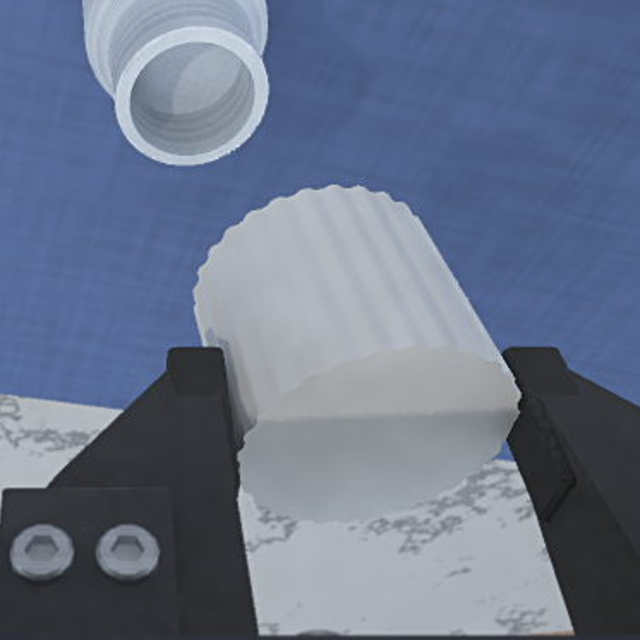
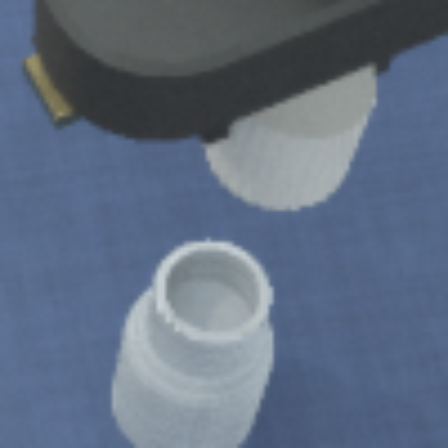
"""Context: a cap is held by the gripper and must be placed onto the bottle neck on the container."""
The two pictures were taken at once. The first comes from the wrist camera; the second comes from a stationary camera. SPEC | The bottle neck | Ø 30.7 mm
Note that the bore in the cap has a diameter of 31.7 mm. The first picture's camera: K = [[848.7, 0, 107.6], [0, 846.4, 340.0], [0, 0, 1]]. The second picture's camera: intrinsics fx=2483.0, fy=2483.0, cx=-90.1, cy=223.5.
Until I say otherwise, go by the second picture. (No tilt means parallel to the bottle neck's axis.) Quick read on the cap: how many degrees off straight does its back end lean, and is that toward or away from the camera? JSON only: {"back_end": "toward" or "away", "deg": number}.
{"back_end": "away", "deg": 2}

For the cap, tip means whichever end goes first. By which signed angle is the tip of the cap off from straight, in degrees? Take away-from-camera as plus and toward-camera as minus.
-2°

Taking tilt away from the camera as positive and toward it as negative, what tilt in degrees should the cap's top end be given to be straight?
-2°

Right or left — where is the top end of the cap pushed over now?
It is pushed over to the right.

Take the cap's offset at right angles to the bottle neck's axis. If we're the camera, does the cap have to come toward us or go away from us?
toward us

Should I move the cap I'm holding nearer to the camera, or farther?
I should move it nearer.

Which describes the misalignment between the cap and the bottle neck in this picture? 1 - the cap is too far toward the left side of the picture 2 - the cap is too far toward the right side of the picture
2

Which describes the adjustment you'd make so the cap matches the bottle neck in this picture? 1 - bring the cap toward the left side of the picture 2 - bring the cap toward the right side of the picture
1
